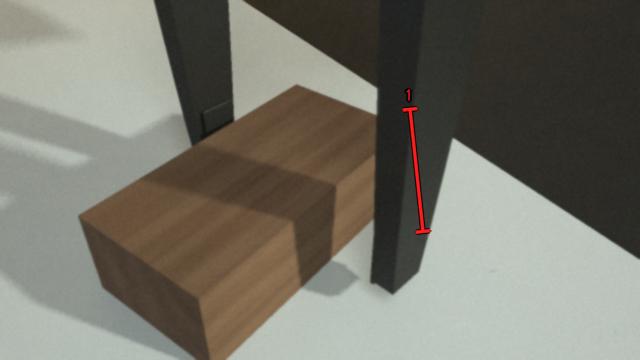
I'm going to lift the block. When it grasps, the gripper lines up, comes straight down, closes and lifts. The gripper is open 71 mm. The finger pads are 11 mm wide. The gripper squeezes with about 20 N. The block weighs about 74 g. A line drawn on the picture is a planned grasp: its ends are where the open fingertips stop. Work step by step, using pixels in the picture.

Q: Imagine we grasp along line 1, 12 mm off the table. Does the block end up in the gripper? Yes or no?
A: Open fingertips: (423, 231) and (410, 109)
Way in: clear.
The fingers overlap it by 17 mm from their tips.
They only catch its edge, so the first finger pushes it aside.
Answer: No
